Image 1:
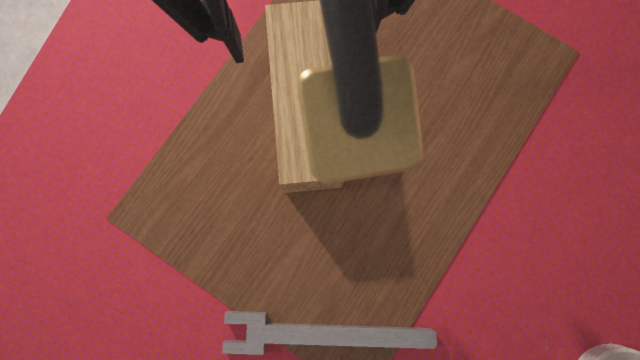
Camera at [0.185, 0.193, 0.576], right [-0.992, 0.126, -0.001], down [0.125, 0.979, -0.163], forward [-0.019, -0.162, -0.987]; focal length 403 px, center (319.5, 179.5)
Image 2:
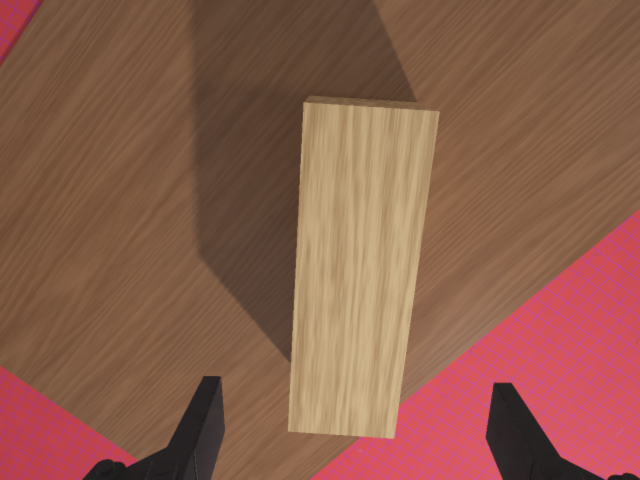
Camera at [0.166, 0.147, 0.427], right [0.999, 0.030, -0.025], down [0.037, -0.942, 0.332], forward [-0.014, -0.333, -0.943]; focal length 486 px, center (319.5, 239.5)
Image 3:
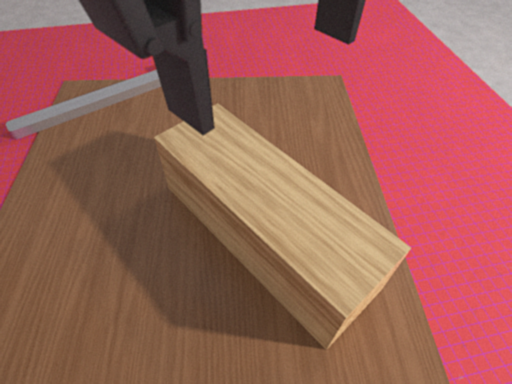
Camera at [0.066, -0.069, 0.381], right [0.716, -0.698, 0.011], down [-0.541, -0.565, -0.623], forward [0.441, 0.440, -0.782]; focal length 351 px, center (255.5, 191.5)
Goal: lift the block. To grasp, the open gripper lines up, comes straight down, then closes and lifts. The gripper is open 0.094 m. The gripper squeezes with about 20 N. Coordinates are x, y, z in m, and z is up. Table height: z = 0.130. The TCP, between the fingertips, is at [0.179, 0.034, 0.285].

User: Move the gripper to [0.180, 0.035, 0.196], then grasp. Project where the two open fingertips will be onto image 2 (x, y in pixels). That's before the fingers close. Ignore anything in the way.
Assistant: [261, 293] and [440, 296]

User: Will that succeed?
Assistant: No.

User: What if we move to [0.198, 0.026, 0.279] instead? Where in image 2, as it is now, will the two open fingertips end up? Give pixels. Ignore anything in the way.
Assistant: [278, 415] and [533, 421]

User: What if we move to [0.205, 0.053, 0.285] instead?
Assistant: [296, 361] and [574, 367]
